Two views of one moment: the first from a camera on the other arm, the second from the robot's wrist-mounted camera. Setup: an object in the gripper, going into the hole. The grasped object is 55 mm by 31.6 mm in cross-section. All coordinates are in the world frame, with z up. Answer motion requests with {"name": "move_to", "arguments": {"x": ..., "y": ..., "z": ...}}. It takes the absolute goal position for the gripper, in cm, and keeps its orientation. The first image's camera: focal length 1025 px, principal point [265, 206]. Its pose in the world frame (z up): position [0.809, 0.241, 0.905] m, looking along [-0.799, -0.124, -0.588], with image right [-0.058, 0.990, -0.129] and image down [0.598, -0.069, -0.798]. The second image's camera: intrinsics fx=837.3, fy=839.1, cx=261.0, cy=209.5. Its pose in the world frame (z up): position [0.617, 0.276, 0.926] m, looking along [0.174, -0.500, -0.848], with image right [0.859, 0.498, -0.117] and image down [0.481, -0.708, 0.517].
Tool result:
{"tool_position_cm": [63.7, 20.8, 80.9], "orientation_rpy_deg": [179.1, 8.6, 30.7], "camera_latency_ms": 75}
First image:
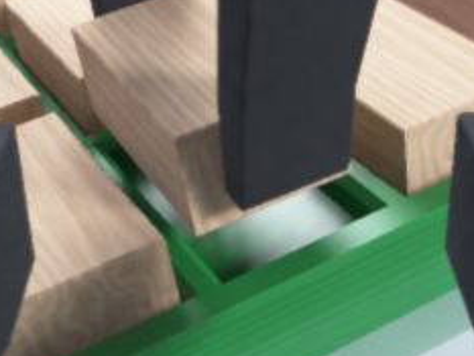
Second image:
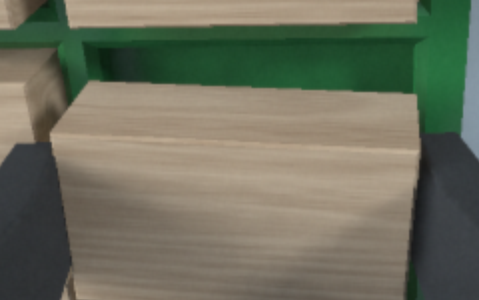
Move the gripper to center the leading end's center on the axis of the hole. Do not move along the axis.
{"name": "move_to", "arguments": {"x": 63.6, "y": 21.0, "z": 80.9}}

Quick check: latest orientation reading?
[179.1, 8.6, 30.7]
